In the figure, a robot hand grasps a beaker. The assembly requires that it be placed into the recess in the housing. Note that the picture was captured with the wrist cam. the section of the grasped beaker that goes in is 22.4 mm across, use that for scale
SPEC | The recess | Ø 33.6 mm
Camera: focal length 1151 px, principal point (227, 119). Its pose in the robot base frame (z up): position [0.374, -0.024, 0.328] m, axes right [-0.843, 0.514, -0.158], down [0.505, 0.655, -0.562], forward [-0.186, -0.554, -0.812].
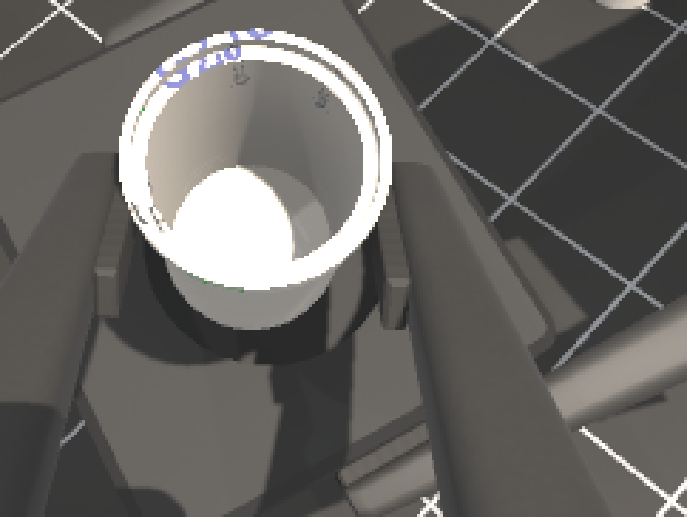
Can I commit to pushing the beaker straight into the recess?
Yes. It's lined up and straight, so slide it straight in.
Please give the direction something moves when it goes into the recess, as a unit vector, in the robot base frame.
[0.00, -0.27, -0.96]
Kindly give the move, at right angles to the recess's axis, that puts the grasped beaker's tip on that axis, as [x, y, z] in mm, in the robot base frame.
[-2.9, -0.4, 0.1]
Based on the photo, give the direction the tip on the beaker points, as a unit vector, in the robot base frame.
[0.00, -0.28, -0.96]
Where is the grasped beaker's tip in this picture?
(251, 242)
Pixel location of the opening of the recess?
(267, 239)
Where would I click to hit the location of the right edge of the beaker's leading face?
(337, 242)
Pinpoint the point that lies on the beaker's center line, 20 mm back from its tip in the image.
(253, 196)
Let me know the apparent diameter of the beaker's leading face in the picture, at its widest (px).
173 px
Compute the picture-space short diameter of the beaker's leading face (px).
167 px
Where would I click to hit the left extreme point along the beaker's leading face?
(164, 242)
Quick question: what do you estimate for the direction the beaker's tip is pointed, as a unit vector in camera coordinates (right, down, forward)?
[0.01, 0.36, 0.93]
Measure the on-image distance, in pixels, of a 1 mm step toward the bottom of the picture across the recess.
7.2
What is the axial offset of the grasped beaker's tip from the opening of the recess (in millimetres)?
5.6 mm
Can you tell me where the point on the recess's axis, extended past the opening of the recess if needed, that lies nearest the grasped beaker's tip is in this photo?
(268, 228)
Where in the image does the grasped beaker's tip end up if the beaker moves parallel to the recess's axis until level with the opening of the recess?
(251, 253)
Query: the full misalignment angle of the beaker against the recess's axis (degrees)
0°
